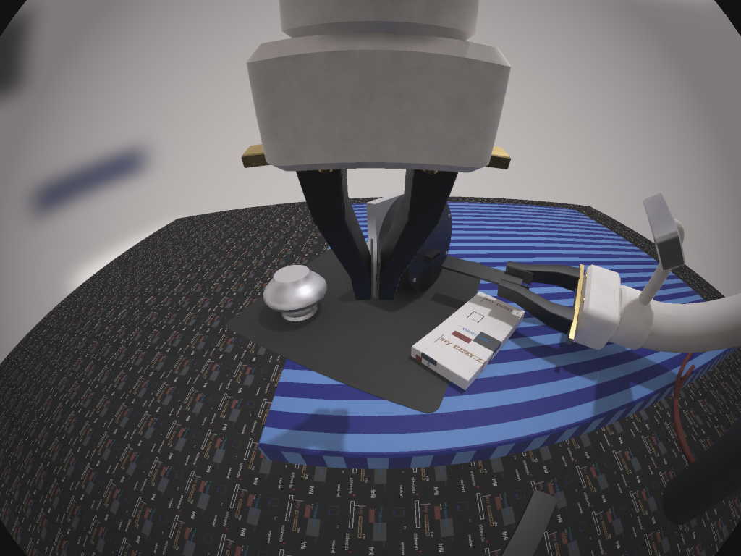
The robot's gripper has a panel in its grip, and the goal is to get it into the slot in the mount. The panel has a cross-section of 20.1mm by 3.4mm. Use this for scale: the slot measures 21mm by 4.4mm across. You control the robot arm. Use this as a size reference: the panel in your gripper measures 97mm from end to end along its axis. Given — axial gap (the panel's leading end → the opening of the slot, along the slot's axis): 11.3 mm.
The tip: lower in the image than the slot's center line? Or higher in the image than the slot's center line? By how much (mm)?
3 mm lower

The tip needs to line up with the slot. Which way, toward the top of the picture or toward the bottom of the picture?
up

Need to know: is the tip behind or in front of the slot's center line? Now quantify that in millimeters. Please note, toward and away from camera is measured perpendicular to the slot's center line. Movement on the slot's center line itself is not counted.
Hard to tell from this view: probably between 1 mm behind and 16 mm behind. I'd look again from closer, or from another side.

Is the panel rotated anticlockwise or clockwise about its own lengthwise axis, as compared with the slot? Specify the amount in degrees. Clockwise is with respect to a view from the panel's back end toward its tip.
Can't tell exactly from this view: somewhere between 1 deg clockwise and 27 deg anticlockwise. I'd look again from closer, or from another side.
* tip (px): (444, 261)
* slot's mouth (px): (436, 256)
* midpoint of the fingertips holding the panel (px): (503, 277)
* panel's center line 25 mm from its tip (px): (463, 267)
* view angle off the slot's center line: 68 deg
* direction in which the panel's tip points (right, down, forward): [-0.79, -0.27, 0.55]
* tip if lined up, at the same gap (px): (444, 259)
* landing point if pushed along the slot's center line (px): (436, 259)
